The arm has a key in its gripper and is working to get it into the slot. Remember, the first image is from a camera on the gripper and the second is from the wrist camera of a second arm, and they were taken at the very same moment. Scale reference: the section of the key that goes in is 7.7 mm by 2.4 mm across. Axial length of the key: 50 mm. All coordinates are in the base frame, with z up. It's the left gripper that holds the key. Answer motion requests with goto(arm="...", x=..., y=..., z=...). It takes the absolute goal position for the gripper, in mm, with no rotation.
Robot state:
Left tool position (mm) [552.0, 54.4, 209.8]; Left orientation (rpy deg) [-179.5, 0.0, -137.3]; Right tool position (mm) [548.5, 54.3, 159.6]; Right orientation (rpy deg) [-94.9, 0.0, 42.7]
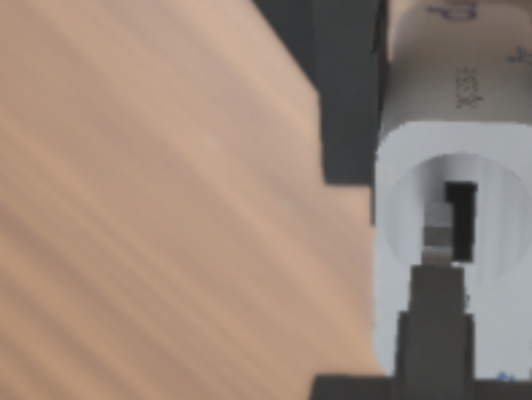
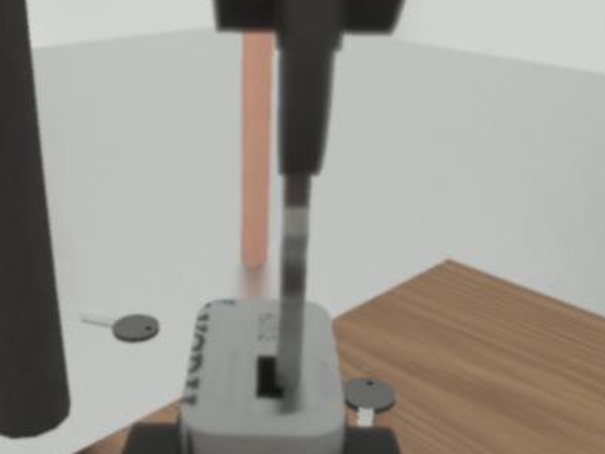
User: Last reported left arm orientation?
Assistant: [-179.5, 0.0, -137.3]
